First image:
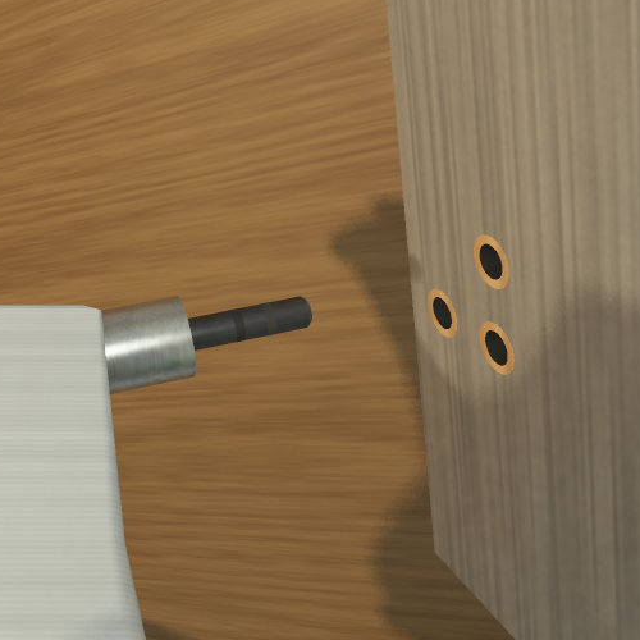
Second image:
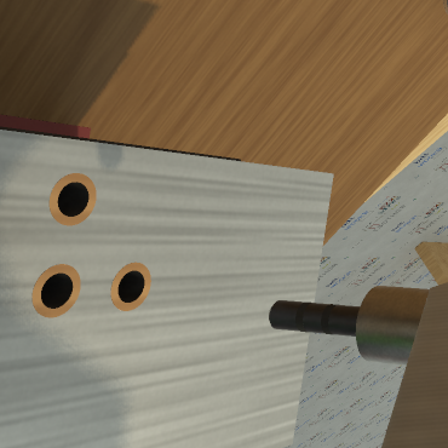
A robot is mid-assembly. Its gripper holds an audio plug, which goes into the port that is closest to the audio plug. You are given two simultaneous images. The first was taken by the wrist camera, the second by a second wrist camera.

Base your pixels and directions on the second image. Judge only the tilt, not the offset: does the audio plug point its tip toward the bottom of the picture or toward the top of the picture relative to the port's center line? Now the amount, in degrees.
down, 4.9°

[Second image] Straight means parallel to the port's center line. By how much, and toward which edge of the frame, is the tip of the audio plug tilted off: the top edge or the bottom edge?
4.9° toward the bottom edge
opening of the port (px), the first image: (490, 261)
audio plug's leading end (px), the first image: (308, 310)
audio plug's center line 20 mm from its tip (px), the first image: (130, 346)
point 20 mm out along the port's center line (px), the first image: (332, 304)
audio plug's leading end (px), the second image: (274, 314)
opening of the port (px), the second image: (131, 286)
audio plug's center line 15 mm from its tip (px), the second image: (383, 323)
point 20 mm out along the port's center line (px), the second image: (255, 311)
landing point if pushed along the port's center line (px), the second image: (131, 286)
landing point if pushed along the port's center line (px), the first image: (490, 261)

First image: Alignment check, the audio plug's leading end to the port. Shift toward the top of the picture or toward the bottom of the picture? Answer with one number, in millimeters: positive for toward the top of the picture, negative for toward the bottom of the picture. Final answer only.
-0.1

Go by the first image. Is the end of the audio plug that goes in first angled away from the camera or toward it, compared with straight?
toward

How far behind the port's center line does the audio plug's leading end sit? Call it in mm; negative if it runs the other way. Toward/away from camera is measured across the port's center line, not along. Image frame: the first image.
0.0

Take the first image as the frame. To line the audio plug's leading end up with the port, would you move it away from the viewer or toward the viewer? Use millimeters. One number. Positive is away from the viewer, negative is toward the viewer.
0.0
